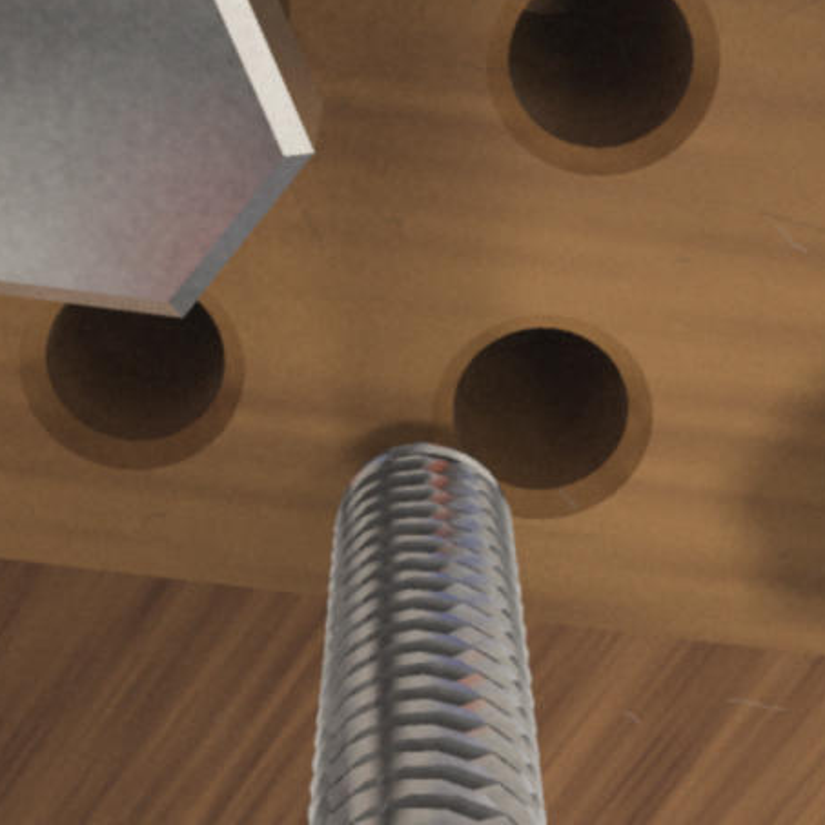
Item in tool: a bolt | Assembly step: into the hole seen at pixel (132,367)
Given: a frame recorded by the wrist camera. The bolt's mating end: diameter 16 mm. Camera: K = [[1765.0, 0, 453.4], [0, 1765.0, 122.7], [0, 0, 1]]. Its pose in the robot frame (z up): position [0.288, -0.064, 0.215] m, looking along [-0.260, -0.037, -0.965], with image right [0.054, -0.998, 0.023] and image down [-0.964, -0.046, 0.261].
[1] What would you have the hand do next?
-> Move the bolt 28.1 mm left and 8.0 mm towards the camera. Then slide it straight in.
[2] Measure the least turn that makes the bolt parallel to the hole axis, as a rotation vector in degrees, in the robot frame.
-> [0, 0, 0]
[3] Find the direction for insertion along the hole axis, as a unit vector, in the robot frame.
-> [0.00, 0.00, -1.00]
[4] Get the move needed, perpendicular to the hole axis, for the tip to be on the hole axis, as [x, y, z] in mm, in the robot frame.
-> [11.5, 26.9, 0.0]
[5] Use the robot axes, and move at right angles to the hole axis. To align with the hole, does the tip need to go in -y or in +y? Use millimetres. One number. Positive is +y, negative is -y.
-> 26.9
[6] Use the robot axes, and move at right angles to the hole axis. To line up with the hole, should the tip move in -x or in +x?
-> +x
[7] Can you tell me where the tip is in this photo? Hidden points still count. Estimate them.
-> [423, 518]
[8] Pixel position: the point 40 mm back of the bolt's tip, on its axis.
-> [427, 799]
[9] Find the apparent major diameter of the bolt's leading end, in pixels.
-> 160 px
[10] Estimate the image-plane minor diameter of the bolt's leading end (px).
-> 144 px
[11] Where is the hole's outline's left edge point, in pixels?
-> [41, 353]
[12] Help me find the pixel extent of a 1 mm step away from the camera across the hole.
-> 10.2
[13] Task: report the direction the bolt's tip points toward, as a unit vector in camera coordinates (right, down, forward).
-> [-0.02, -0.26, 0.97]
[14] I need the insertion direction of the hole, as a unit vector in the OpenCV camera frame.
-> [-0.02, -0.26, 0.96]
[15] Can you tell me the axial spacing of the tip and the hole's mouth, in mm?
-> 4.8 mm
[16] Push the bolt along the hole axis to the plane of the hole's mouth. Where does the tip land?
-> [423, 494]
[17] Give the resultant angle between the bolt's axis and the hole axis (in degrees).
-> 0°
